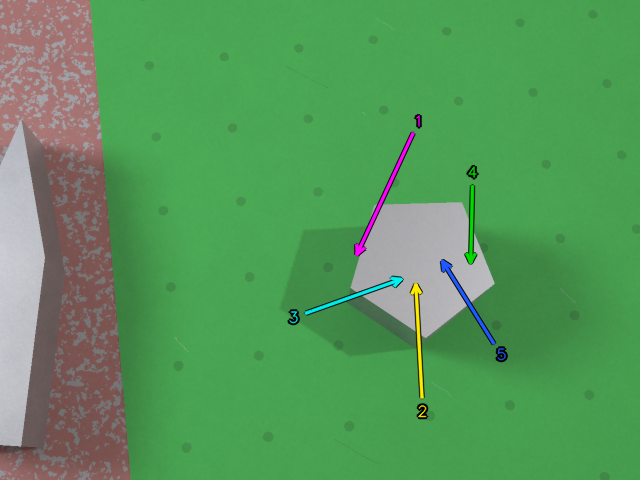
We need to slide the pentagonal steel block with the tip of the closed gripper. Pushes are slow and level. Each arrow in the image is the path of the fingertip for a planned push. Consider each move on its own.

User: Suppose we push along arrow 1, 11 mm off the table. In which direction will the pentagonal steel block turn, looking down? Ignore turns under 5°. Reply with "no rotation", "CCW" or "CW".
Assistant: CCW

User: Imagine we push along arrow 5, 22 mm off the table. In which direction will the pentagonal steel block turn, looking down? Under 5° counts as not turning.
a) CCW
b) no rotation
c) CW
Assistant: a
